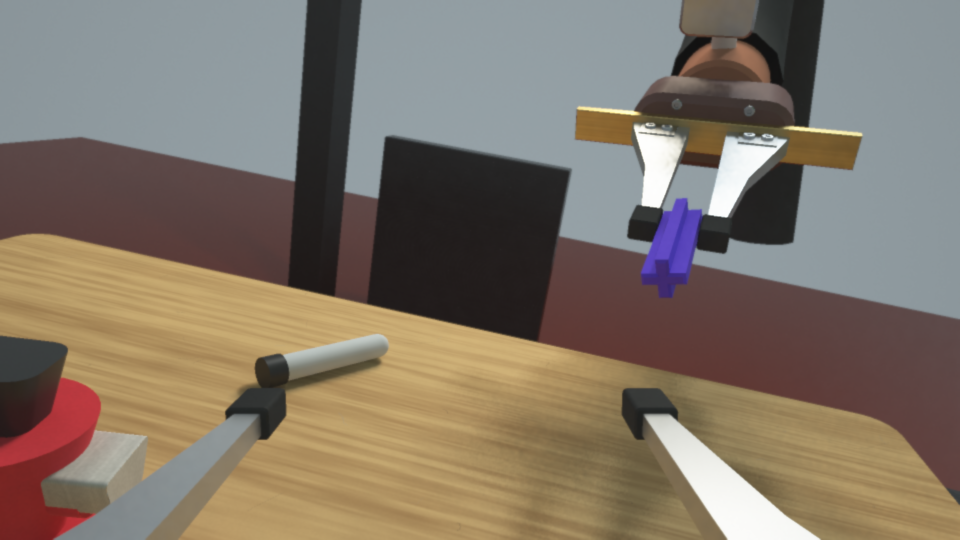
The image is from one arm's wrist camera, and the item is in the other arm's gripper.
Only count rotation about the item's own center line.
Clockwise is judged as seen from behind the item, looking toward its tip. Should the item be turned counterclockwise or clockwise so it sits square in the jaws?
Counterclockwise
